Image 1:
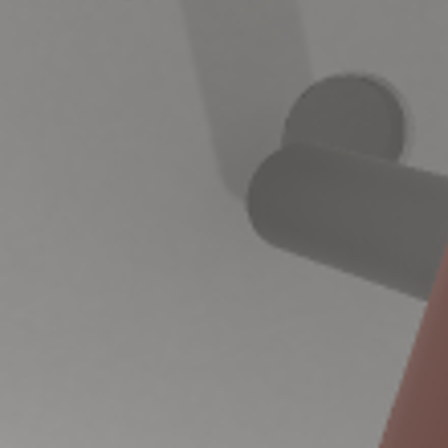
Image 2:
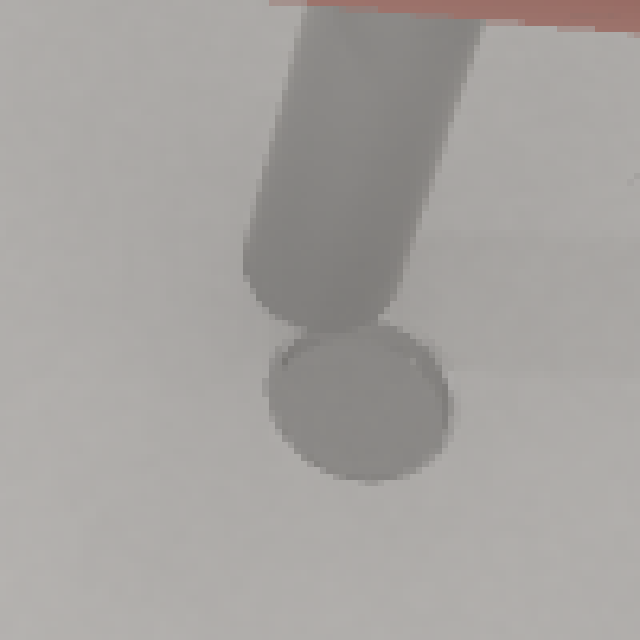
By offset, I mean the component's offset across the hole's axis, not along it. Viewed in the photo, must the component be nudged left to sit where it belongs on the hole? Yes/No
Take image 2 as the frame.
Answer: No

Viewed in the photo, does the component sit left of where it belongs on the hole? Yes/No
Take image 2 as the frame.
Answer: Yes

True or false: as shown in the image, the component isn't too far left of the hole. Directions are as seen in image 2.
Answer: False

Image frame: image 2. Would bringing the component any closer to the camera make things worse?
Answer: No
